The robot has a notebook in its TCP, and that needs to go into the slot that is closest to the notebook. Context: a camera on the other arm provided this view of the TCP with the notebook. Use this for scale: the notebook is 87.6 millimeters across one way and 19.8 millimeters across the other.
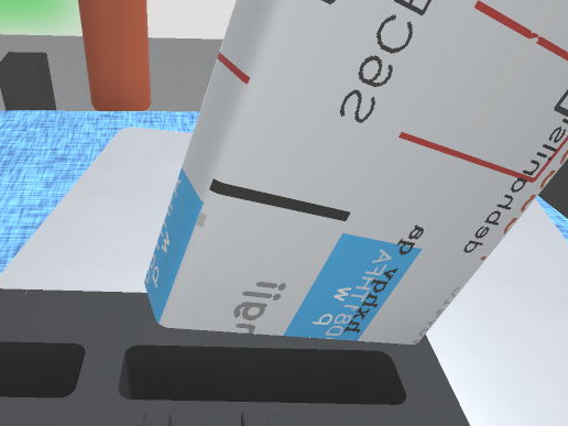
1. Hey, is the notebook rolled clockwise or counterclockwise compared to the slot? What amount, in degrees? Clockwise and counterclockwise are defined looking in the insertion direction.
16.7 degrees counterclockwise
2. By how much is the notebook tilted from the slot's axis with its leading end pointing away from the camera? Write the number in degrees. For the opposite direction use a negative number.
-9.4
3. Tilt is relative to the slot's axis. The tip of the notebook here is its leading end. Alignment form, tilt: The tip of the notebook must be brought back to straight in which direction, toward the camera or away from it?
The tip must be brought back 9.4° away from the camera.
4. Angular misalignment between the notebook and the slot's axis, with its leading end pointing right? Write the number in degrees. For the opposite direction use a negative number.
-16.0
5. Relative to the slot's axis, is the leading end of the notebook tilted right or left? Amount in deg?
16.0 degrees left
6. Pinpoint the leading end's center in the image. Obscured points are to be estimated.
[293, 314]
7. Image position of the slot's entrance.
[261, 373]
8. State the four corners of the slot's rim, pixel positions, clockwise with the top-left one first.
[126, 344], [389, 350], [410, 405], [116, 399]
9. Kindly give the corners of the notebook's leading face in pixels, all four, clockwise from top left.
[142, 277], [385, 305], [419, 345], [157, 327]
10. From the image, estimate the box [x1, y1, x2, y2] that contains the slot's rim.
[116, 344, 410, 405]
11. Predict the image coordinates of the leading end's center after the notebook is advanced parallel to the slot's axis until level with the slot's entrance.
[281, 374]
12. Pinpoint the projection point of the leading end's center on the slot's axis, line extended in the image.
[271, 313]
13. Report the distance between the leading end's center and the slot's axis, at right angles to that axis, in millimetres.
6.4
